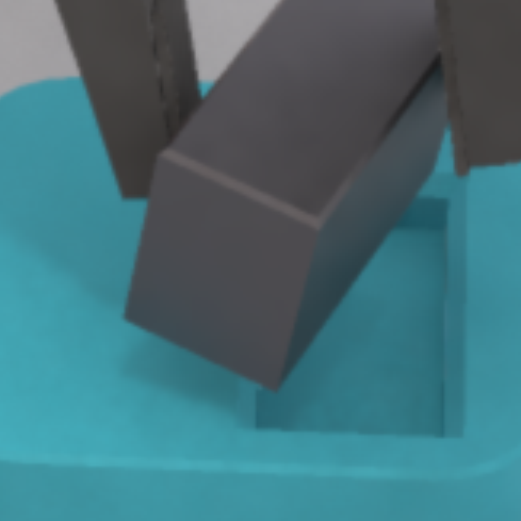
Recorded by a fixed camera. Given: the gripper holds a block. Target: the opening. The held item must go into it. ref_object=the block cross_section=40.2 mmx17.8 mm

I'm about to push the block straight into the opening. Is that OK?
Not yet. Swing the block's top 9 deg to the left and 7 deg further from the camera, pivoting on its leading end. Turn it 22 deg anticlockwise, as seen from its top. Shift the block 0.81 cm to the right and 0.29 cm further from the camera. Then guide it straight in.
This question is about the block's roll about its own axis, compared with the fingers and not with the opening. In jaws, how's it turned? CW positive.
+25°
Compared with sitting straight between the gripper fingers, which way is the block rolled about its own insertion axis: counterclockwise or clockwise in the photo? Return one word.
clockwise
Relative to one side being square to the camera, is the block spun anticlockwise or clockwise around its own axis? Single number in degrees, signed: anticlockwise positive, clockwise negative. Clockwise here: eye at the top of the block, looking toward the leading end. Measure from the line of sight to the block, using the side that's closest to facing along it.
-16
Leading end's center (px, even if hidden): x=281, y=247
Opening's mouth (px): x=355, y=296
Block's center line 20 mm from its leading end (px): x=317, y=107
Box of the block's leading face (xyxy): [130, 113, 424, 390]
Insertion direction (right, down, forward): [0.00, 0.72, 0.69]
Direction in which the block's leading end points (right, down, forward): [-0.15, 0.62, 0.77]
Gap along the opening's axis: 0.84 cm
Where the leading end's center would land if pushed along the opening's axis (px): x=279, y=310
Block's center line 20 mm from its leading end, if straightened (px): x=285, y=90
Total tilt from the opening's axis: 11 deg
